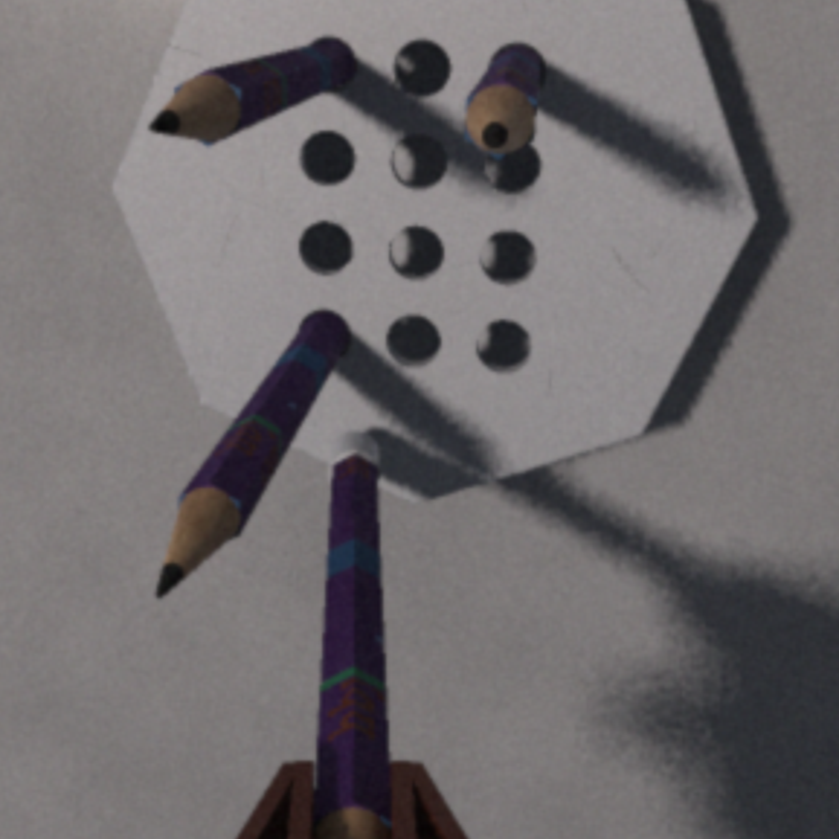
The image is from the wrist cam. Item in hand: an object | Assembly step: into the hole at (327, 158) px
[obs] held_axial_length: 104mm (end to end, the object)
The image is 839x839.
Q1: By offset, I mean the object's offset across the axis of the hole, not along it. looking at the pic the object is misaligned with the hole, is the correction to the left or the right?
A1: to the left
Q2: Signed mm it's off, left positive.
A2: -5 mm
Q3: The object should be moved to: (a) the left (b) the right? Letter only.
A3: a
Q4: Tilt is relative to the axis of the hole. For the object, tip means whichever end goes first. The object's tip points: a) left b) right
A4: a
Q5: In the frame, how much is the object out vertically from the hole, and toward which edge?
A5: 42 mm, toward the bottom edge
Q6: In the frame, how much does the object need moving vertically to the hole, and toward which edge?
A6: 42 mm, toward the top edge
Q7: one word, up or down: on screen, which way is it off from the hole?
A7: down
